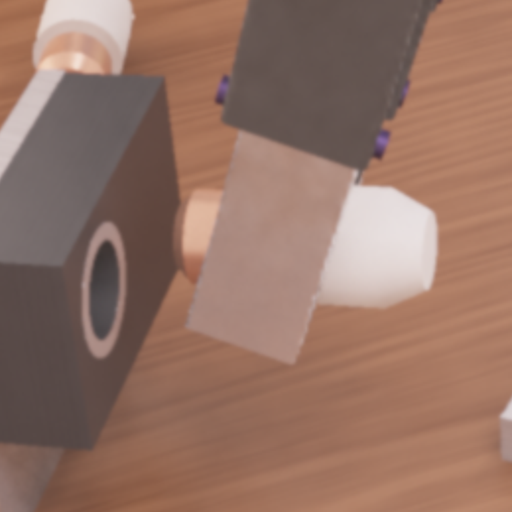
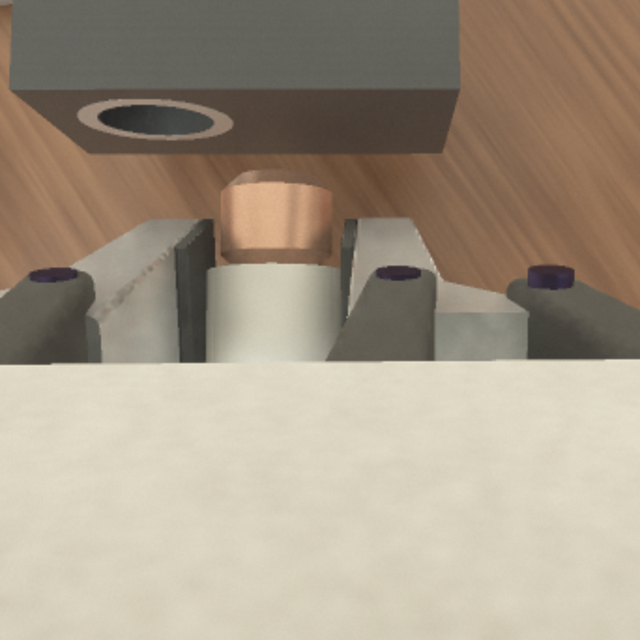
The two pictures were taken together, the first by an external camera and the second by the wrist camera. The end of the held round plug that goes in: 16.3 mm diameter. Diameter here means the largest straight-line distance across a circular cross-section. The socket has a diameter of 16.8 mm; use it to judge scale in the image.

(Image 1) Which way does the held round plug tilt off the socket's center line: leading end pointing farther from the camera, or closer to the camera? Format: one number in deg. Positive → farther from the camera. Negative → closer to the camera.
0
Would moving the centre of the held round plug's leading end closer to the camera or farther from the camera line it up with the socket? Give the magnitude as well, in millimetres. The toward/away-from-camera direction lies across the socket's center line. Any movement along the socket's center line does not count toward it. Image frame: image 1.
14.8 mm closer
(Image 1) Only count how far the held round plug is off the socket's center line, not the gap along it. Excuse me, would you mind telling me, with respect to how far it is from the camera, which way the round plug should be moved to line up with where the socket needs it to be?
Nearer the camera
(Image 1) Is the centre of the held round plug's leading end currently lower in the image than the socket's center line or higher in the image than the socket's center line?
Higher
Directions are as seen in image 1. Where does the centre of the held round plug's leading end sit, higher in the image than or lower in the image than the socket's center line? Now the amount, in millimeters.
9.9 mm higher
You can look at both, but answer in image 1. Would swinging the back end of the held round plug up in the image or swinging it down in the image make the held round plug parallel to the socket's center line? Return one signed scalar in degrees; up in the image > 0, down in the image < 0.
0
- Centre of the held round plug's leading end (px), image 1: [183, 235]
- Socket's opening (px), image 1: [104, 290]
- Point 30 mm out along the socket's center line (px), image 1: [281, 301]
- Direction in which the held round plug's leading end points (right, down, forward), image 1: [-0.97, -0.07, 0.22]
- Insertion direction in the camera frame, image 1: [-0.97, -0.07, 0.22]
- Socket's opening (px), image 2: [156, 120]
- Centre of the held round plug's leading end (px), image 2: [277, 177]
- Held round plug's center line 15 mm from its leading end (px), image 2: [276, 278]
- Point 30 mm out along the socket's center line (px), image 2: [152, 323]
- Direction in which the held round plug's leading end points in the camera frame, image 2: [-0.01, -0.99, 0.12]
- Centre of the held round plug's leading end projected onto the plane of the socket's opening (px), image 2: [277, 121]
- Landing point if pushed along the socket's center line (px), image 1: [134, 232]
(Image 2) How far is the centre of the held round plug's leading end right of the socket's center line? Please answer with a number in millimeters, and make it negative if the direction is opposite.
17.6
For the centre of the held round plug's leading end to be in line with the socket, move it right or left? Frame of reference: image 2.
Left
